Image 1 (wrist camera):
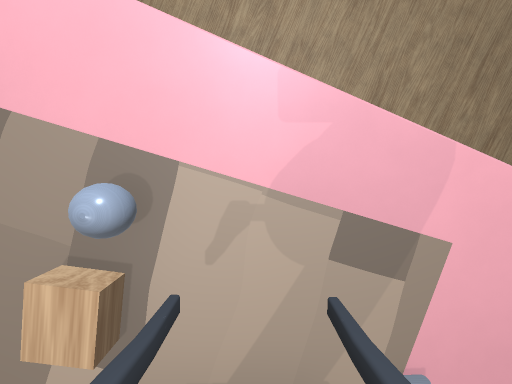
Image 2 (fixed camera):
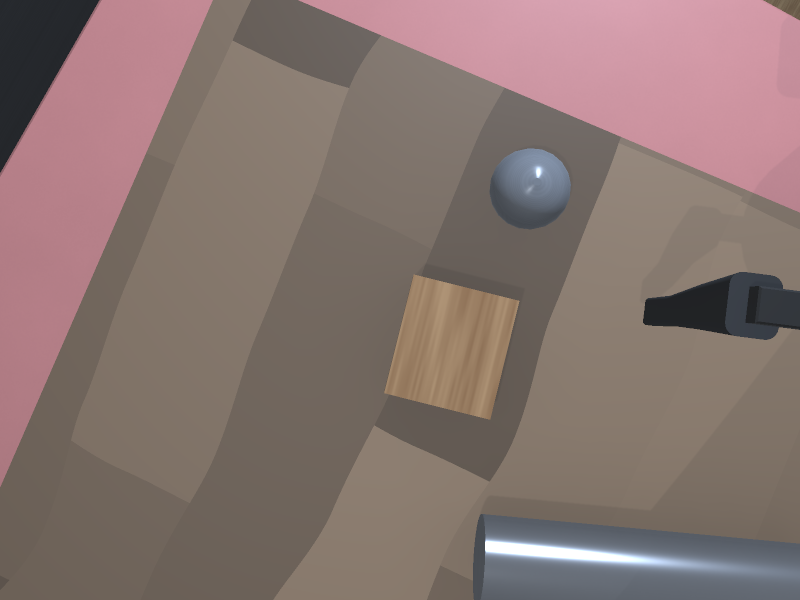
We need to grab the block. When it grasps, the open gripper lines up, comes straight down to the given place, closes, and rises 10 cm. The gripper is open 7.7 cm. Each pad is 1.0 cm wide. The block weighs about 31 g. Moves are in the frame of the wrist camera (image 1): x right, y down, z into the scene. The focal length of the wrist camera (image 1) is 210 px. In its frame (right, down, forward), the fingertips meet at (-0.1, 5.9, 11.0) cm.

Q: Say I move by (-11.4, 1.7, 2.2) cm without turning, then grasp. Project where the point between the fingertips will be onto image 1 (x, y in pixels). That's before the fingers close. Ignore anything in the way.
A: (72, 313)

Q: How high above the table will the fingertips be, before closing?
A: 1.6 cm

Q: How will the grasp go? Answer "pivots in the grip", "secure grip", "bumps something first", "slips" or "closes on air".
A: secure grip
